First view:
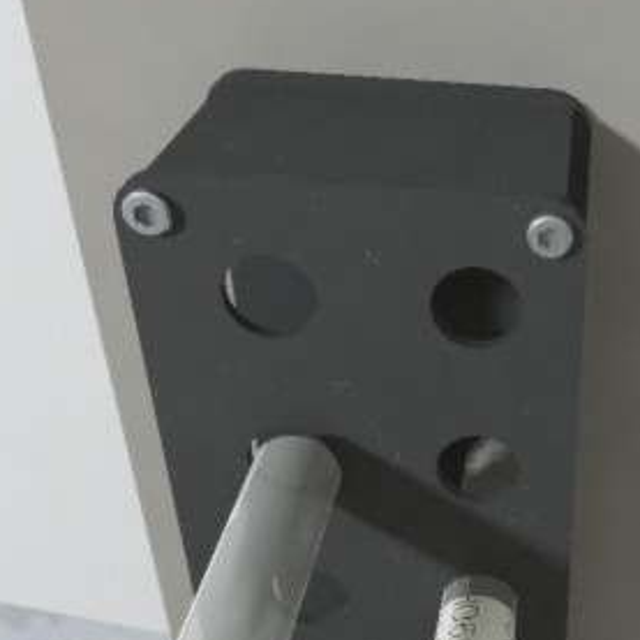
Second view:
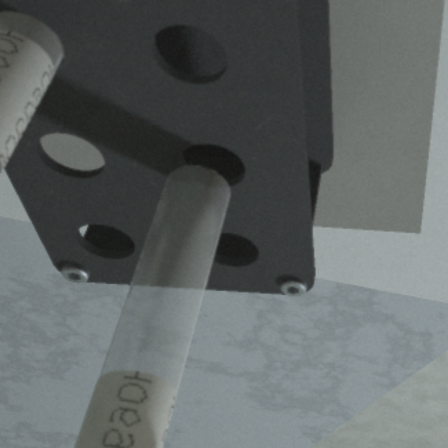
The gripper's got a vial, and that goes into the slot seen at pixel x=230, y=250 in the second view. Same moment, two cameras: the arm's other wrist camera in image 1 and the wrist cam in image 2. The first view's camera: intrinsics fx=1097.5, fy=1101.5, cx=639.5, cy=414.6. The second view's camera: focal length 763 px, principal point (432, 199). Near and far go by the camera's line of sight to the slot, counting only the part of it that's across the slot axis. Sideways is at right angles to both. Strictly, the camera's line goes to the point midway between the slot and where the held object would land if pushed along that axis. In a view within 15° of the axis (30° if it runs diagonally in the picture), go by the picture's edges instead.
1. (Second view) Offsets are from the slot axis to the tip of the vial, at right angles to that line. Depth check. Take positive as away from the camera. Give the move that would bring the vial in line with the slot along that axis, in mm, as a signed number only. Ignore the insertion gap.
+27
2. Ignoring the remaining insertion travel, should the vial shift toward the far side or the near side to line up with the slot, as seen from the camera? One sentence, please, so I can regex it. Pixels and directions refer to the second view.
It should shift toward the far side.
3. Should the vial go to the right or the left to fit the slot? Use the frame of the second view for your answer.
It should go to the right.
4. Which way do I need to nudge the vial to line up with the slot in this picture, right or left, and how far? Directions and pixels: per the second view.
Right, 11 mm
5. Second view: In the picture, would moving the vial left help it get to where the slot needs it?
No
